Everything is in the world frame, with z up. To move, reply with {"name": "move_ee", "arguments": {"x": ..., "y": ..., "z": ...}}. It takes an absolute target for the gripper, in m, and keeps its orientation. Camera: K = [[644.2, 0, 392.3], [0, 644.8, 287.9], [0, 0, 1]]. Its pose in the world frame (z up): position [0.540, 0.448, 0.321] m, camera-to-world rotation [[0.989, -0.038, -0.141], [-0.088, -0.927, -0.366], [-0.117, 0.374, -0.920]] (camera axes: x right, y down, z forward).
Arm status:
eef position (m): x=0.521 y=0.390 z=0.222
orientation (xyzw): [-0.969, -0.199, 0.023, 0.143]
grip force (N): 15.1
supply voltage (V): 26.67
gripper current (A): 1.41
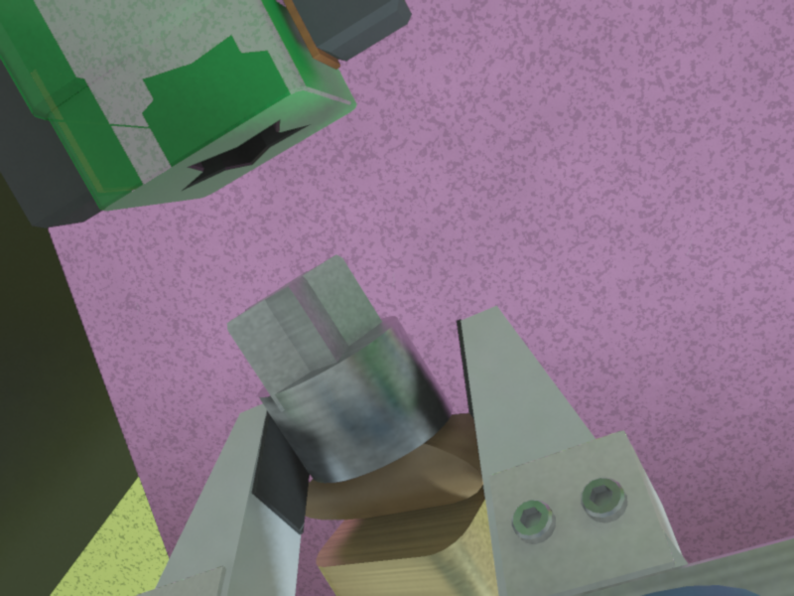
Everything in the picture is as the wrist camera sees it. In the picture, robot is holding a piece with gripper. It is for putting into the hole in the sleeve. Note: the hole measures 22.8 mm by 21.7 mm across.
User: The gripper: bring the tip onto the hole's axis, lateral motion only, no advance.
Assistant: {"name": "move_ee", "arguments": {"x": 0.527, "y": 0.393, "z": 0.224}}
